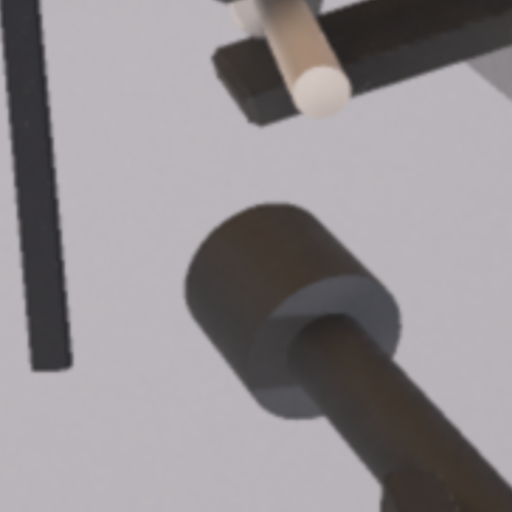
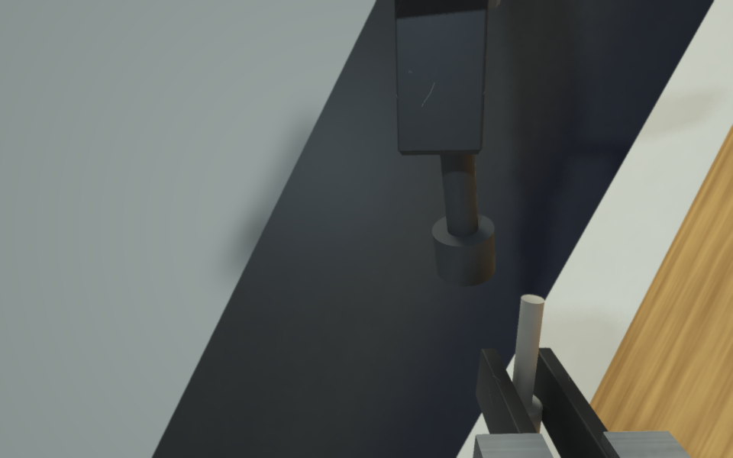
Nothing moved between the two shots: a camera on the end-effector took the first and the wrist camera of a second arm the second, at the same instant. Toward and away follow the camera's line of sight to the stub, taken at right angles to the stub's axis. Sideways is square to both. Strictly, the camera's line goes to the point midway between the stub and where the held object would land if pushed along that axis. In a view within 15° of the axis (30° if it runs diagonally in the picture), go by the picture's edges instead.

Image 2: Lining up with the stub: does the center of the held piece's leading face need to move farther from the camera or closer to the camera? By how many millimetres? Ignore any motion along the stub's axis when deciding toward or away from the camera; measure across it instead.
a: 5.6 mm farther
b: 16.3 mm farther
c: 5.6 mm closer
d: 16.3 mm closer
c
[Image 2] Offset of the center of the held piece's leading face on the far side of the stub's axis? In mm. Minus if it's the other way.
5.6
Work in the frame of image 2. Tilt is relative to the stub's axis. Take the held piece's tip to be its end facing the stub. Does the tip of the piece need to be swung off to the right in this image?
No.
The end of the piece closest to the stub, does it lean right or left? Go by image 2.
It leans right.
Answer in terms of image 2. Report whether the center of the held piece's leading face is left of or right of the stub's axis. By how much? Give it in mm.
19.2 mm left
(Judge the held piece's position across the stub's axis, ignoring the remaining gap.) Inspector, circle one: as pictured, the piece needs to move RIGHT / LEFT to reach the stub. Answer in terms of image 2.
Right
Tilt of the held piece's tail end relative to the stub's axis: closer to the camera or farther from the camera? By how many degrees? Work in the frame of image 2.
20.8 degrees closer
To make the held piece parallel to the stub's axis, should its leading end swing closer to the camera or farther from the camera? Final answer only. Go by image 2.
closer
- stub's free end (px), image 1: x=321, y=92
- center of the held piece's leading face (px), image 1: x=256, y=270
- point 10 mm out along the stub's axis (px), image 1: x=339, y=129
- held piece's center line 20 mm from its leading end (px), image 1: x=354, y=382
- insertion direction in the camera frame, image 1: [0.06, -0.31, 0.95]
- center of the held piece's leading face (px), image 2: x=465, y=268
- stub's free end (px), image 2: x=532, y=299
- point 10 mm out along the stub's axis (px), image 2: x=536, y=265
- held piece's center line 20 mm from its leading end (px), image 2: x=461, y=212
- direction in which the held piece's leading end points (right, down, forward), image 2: [0.19, 0.83, 0.53]
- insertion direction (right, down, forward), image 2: [0.00, 0.97, 0.25]
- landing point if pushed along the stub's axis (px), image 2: x=464, y=283
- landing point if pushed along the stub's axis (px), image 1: x=250, y=249
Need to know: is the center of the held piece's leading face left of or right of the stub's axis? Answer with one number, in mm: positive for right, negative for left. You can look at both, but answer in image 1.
-13.0
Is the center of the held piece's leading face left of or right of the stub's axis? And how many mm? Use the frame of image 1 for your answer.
13.0 mm left
